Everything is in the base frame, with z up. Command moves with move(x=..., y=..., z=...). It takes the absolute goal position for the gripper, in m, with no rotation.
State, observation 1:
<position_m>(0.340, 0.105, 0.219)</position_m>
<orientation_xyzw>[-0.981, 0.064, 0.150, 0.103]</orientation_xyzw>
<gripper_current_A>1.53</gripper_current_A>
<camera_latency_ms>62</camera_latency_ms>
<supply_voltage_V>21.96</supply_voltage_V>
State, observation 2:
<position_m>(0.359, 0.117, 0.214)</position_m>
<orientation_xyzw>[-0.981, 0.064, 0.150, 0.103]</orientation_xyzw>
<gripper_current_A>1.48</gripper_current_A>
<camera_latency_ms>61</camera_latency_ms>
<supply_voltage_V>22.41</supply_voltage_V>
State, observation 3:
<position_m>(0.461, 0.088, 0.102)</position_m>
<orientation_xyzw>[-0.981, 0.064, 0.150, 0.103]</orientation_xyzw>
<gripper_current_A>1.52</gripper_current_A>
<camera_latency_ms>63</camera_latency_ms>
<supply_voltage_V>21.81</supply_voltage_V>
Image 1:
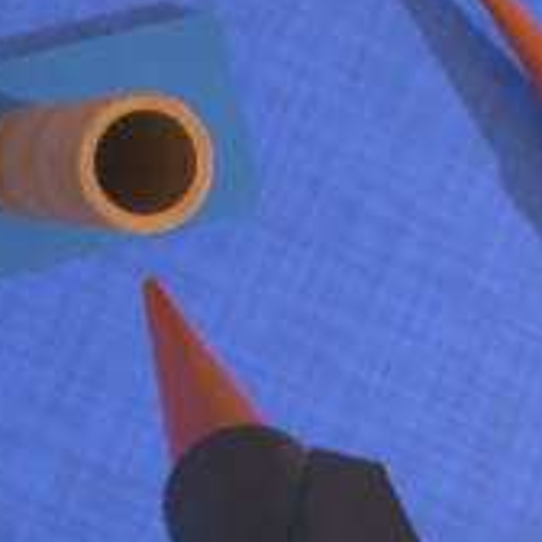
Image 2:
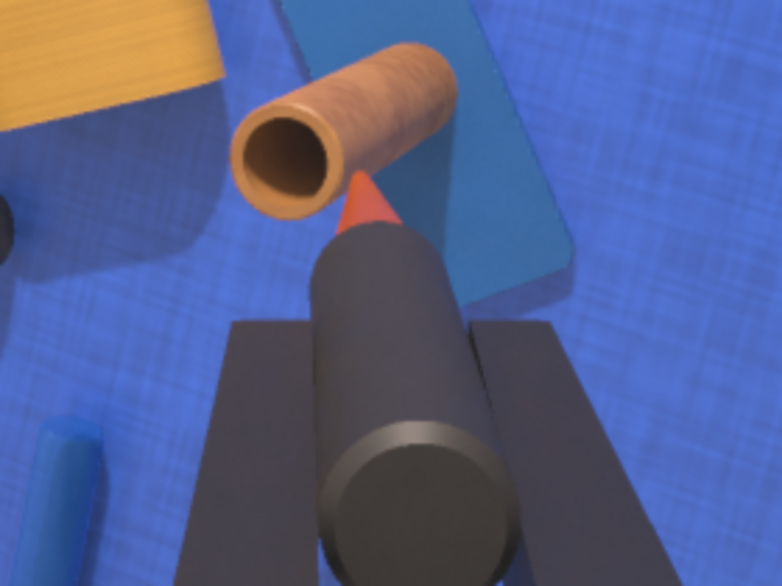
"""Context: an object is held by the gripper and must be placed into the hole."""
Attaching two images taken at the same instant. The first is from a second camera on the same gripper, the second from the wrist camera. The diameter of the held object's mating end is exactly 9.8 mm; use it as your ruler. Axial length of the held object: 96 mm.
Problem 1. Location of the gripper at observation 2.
(0.359, 0.117, 0.214)
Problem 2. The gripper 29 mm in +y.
move(x=0.461, y=0.117, z=0.102)
